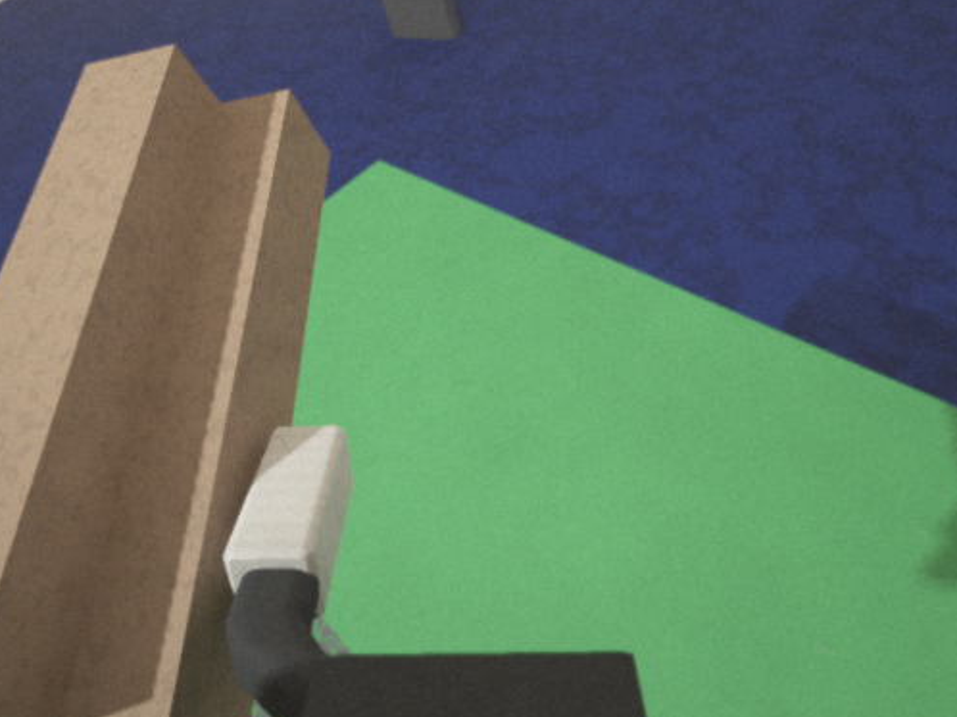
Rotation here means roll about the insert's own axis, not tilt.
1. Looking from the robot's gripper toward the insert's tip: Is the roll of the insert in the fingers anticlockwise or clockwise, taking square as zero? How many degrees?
13° anticlockwise
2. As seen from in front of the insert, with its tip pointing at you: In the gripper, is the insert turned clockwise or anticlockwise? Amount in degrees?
13° clockwise
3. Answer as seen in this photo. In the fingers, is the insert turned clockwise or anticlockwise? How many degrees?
13° anticlockwise
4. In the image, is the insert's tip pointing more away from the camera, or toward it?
away
